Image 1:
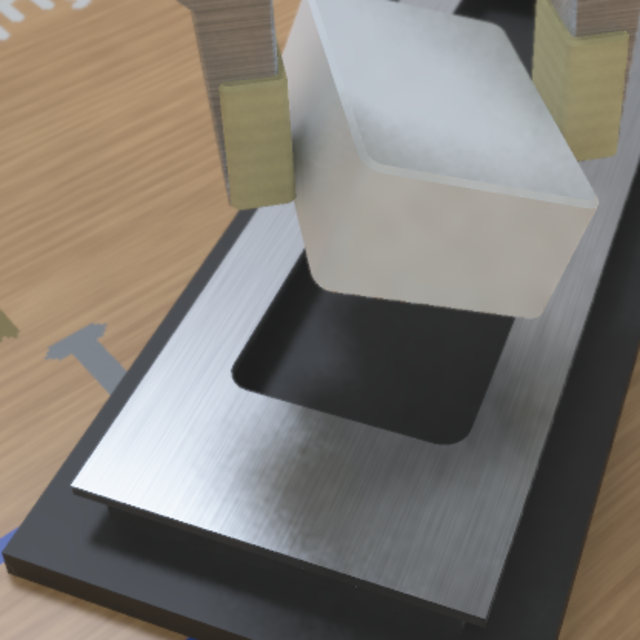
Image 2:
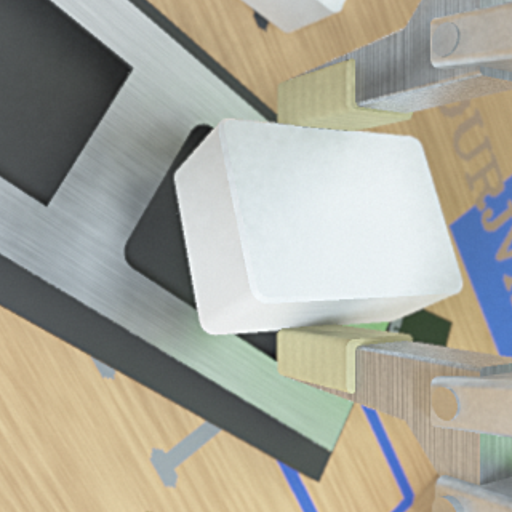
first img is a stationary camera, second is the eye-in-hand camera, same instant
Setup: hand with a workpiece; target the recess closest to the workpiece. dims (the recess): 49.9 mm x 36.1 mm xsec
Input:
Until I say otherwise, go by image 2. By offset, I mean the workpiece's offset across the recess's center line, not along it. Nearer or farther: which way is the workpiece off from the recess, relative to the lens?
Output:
Nearer

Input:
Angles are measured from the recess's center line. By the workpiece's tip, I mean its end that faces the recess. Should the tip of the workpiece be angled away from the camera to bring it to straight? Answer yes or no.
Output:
no

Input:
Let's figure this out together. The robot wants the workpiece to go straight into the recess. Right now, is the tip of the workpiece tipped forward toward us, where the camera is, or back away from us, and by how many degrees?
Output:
Back away from us, 2 degrees.

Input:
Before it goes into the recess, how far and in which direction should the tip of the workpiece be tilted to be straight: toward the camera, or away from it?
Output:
2° toward the camera

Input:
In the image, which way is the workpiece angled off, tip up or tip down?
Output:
Tip down

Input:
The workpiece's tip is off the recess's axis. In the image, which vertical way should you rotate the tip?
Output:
Up

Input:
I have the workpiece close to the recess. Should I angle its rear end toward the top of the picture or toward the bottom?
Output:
Bottom

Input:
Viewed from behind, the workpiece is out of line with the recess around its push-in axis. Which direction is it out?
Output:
Counterclockwise

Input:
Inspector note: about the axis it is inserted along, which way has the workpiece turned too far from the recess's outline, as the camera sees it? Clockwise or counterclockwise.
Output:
counterclockwise

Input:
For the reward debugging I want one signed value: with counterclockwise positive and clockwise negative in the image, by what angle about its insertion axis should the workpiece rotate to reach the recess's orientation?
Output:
-32°
